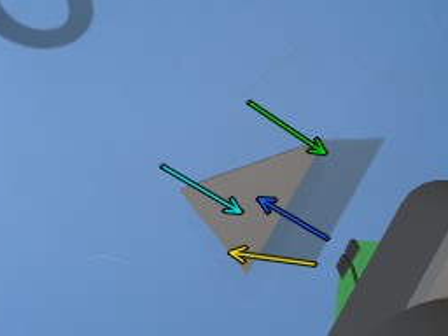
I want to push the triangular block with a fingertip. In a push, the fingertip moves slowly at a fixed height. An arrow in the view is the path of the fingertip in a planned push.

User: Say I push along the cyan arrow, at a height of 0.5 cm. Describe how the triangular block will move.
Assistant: It slides, and turns counterclockwise by about 25° (seen from above).
